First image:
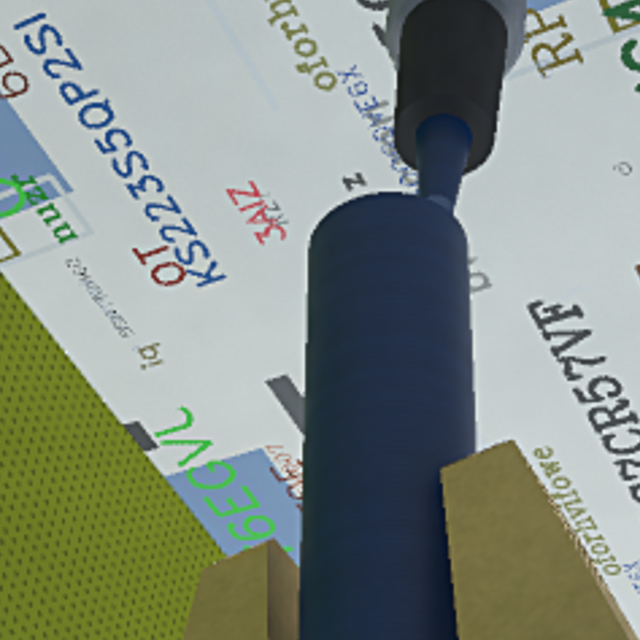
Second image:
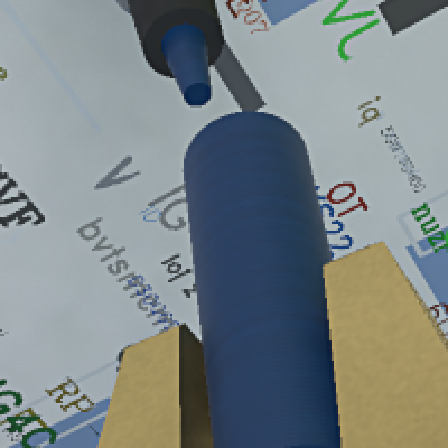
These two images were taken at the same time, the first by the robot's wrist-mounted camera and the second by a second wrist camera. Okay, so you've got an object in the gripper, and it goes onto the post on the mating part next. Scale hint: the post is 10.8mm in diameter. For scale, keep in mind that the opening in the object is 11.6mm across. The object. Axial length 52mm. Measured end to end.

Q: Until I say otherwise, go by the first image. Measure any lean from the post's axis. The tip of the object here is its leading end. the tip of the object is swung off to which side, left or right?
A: left
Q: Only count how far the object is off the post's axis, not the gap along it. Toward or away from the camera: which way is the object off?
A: Toward the camera
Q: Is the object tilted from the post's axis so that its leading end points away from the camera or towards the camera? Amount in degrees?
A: towards, 4°
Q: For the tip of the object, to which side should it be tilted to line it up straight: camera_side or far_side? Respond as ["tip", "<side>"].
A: ["tip", "far_side"]
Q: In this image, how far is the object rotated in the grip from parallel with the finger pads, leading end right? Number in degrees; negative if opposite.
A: 6
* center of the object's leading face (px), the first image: (387, 249)
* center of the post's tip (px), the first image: (436, 209)
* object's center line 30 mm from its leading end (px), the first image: (390, 523)
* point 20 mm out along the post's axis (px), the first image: (420, 360)
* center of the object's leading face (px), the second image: (245, 164)
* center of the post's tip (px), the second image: (197, 94)
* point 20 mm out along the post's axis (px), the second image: (228, 203)
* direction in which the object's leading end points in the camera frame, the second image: [-0.04, -0.64, 0.77]
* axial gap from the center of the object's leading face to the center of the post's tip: 9.7 mm
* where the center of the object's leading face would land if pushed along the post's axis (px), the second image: (230, 114)
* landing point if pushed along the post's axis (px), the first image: (396, 179)
